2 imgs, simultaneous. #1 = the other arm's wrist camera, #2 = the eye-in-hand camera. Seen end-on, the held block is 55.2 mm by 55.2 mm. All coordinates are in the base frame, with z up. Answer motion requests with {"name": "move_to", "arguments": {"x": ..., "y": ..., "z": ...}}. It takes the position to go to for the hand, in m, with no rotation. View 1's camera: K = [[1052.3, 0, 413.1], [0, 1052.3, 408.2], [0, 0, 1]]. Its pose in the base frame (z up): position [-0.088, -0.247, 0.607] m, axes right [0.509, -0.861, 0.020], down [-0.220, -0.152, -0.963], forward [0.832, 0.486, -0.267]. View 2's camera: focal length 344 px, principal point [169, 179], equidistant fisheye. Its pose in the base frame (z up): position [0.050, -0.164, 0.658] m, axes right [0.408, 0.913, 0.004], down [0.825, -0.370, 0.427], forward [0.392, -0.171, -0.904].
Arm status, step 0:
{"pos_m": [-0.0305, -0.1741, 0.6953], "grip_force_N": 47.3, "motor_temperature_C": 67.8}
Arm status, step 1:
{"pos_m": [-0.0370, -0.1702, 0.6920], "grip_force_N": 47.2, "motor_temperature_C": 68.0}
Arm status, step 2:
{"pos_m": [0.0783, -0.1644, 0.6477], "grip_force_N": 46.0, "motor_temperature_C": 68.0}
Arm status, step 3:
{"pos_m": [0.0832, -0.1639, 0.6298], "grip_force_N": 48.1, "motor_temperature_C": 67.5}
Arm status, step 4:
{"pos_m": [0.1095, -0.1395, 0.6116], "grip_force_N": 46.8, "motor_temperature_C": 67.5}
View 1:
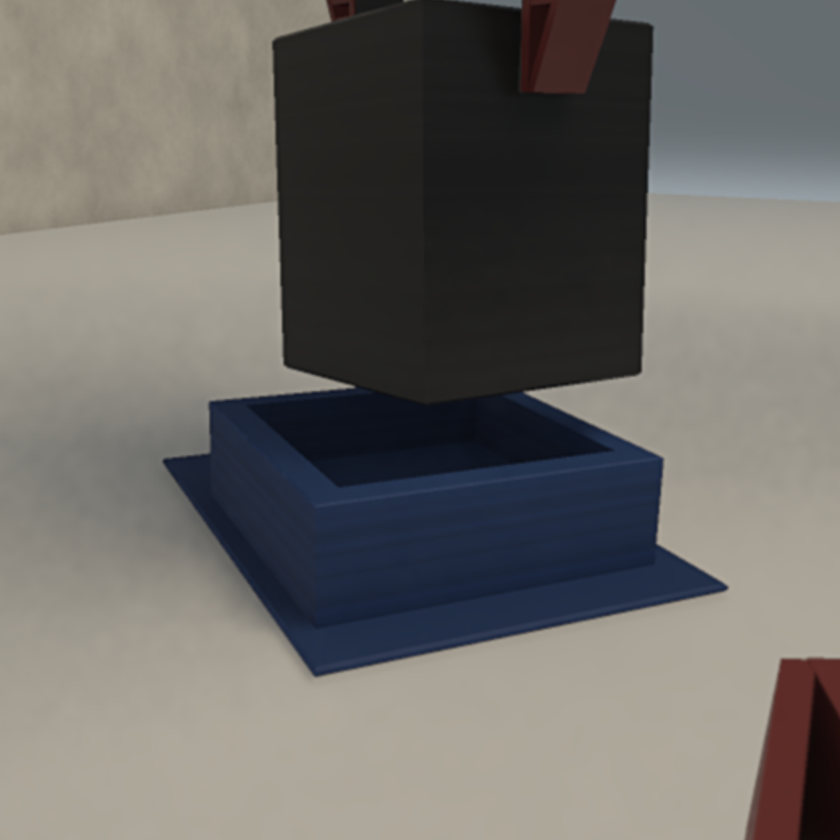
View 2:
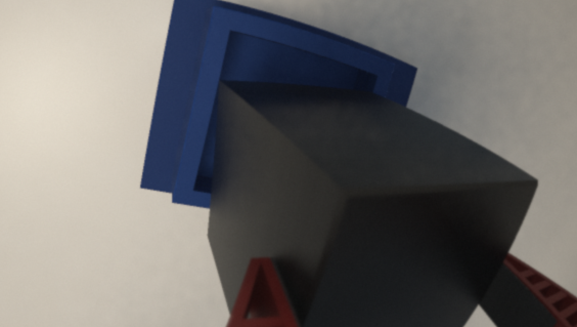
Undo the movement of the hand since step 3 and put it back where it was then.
{"name": "move_to", "arguments": {"x": 0.0832, "y": -0.1639, "z": 0.6298}}
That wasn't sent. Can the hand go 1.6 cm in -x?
{"name": "move_to", "arguments": {"x": 0.0935, "y": -0.1395, "z": 0.6116}}
